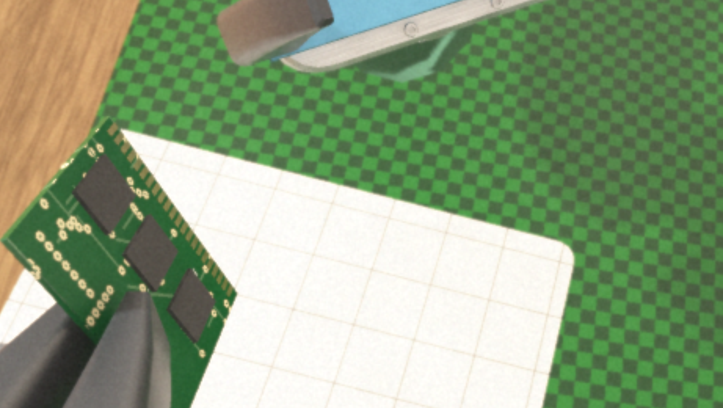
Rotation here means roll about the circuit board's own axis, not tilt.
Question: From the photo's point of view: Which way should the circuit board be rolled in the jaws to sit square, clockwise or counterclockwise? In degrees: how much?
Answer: Clockwise, 18°
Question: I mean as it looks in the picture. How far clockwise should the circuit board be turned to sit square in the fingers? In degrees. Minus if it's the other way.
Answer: 18
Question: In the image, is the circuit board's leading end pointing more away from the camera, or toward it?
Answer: Away
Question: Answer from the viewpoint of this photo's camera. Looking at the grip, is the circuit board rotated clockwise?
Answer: No
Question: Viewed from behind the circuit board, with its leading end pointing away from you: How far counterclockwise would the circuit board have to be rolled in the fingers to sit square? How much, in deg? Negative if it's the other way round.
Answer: -18
